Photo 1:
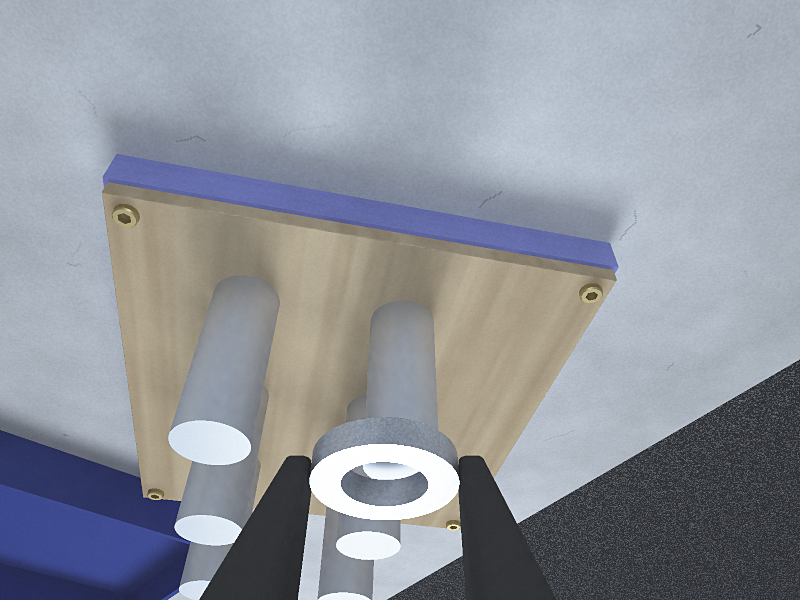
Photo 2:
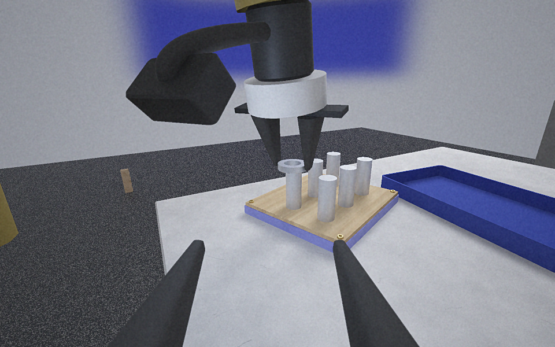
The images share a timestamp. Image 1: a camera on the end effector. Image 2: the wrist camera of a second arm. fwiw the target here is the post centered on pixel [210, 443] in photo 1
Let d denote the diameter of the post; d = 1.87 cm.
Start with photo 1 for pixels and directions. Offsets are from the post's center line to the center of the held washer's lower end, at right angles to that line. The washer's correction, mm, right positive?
-40 mm
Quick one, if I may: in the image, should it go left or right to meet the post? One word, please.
left
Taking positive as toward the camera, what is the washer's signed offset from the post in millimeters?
+9 mm
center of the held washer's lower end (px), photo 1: (385, 458)
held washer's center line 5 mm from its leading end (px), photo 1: (384, 478)
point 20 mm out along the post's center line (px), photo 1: (188, 527)
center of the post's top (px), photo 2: (327, 177)
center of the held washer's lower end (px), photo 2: (292, 168)
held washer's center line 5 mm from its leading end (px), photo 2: (292, 164)
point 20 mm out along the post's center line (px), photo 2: (328, 159)
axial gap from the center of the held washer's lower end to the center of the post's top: 4 mm
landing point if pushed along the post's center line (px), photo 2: (292, 172)
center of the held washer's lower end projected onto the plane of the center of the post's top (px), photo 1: (385, 442)
